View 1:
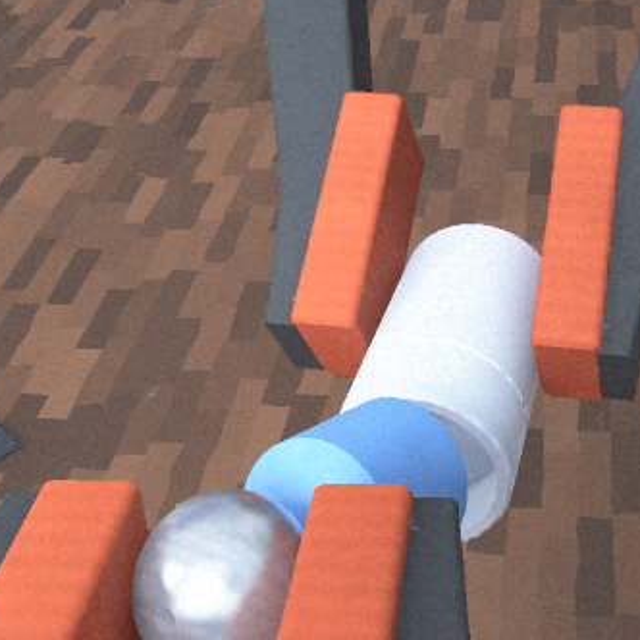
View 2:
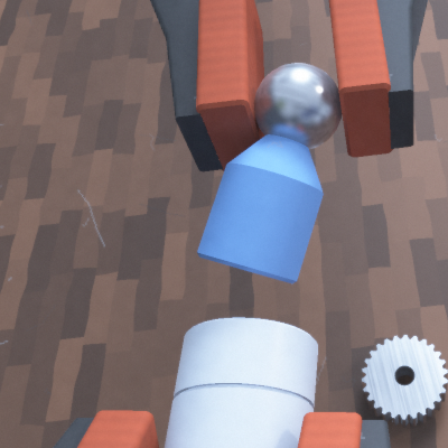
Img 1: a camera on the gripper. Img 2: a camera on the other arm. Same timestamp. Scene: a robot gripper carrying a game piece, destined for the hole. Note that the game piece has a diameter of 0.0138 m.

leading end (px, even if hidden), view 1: x=398, y=475
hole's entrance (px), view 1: x=417, y=474
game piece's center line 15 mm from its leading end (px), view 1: x=298, y=538
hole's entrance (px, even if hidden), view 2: x=252, y=341
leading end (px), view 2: x=246, y=270
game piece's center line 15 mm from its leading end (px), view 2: x=279, y=165
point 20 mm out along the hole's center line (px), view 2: x=268, y=213
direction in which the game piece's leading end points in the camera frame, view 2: [-0.27, 0.94, -0.19]
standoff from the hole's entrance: 0.75 cm
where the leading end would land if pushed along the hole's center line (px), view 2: x=239, y=323
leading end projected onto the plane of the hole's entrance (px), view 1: x=419, y=419

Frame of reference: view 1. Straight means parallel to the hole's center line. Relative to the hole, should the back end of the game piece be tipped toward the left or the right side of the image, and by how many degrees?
Toward the right side, 21 degrees

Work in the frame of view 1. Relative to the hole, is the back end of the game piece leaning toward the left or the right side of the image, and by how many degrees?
Toward the left side, 21 degrees

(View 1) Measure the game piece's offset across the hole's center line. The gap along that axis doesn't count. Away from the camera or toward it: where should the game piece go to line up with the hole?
Away from it

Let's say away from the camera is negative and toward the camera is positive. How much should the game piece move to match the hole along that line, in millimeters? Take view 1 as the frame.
-6.3 mm

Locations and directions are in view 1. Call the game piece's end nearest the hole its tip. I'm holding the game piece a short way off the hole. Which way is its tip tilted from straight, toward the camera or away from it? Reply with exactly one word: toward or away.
away

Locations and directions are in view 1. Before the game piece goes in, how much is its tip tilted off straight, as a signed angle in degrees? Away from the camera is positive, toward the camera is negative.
+16°
